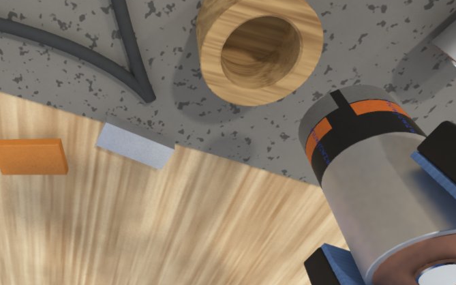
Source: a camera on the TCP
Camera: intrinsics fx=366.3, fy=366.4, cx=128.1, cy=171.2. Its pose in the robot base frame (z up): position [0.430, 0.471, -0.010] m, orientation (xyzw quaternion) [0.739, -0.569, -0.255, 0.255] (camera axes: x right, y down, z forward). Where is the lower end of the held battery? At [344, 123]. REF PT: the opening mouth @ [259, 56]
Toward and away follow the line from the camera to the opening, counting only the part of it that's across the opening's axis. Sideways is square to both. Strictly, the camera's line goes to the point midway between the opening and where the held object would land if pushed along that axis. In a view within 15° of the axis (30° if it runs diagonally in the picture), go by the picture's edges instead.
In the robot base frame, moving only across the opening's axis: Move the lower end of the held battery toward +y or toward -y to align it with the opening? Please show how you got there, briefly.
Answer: Move to the right ≈ -12.7 mm, along [0.77, -0.64, 0.00]
Move away from the viewer ≈ -16.4 mm, along [-0.64, -0.77, 0.00]
y: -12.7 × -0.64 + -16.4 × -0.77 = 20.8 mm
=> +y

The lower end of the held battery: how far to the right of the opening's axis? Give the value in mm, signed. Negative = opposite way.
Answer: +12.7

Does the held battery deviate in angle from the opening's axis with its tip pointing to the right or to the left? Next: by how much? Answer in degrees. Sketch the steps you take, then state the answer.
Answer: Tip at [344, 123]
50 mm back along its center line: [440, 271]
If it were straight, that would be at [435, 270]
The difference has a component of 4.8 px to the right
At about 6.24 px/mm, that's 4.8 / 6.24 = 0.8 mm
Its tail end leans asin(0.8 / 50) = 1° that way, so its tip points to the left
=> Left, 1 degree

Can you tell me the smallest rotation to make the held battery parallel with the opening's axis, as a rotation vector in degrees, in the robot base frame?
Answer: [-1, 0, 0]

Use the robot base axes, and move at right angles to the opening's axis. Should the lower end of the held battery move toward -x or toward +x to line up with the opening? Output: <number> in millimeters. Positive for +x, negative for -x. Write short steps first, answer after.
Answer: Move to the right ≈ -12.7 mm, along [0.77, -0.64, 0.00]
Move away from the viewer ≈ -16.4 mm, along [-0.64, -0.77, 0.00]
x: -12.7 × 0.77 + -16.4 × -0.64 = 0.7 mm
=> +0.7

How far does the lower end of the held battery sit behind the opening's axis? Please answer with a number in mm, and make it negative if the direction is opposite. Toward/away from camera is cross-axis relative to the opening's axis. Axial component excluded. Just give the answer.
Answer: +16.4

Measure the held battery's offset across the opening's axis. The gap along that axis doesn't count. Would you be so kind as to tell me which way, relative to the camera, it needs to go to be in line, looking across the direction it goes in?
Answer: Toward the camera

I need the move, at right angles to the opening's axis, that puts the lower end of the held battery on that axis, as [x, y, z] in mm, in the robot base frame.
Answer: [0.6, 20.7, 0.0]

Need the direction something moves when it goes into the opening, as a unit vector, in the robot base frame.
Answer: [0.00, 0.00, -1.00]

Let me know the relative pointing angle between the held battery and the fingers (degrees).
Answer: 7 degrees

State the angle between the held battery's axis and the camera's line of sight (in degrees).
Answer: 42 degrees

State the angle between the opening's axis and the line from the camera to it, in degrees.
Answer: 28 degrees

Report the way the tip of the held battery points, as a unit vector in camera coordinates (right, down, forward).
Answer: [0.07, -0.67, 0.74]

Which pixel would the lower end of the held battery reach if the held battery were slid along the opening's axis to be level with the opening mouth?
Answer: [312, 71]
